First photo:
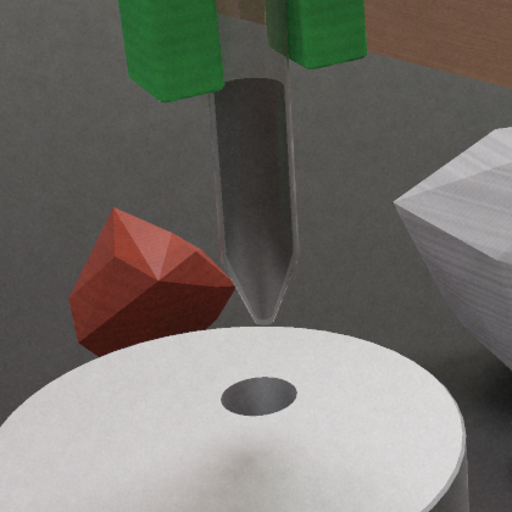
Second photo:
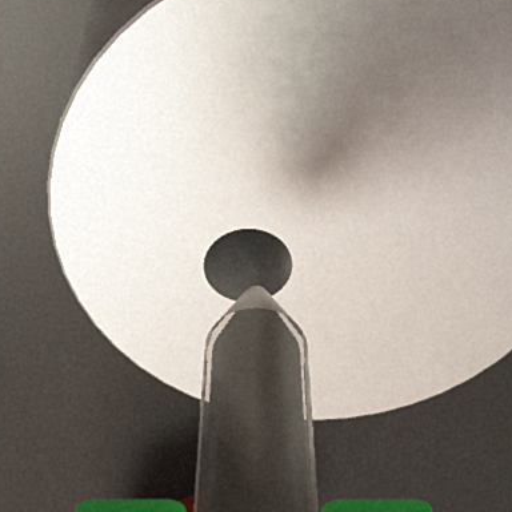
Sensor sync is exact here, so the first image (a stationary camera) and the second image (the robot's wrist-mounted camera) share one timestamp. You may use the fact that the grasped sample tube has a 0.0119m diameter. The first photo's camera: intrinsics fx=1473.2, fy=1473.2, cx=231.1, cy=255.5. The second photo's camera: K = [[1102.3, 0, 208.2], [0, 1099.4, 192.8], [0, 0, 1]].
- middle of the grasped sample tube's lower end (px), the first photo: (264, 320)

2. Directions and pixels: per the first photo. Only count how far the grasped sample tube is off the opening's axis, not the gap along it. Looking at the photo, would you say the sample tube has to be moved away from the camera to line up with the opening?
Yes

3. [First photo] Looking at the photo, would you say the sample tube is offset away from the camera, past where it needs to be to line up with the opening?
No
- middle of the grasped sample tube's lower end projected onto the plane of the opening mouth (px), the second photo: (251, 222)
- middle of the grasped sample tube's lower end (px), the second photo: (256, 295)
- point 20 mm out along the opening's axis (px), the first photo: (246, 285)
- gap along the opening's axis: 17 mm
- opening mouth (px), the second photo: (247, 266)

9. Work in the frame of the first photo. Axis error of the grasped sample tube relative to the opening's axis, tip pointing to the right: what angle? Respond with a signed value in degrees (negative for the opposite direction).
-2

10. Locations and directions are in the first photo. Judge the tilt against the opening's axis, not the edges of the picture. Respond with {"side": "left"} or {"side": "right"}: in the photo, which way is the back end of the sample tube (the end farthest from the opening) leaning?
{"side": "right"}
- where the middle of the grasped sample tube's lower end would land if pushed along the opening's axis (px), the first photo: (274, 416)
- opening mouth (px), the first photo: (258, 396)
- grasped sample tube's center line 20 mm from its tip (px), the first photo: (256, 199)
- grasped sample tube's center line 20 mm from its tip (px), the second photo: (256, 403)
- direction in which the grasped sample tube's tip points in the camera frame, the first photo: [0.07, 0.91, 0.40]
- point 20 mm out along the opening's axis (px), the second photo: (252, 356)

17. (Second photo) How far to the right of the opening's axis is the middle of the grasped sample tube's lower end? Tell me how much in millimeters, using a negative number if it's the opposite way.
+1

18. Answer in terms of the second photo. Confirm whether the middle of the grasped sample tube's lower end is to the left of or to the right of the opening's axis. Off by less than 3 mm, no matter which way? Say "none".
none
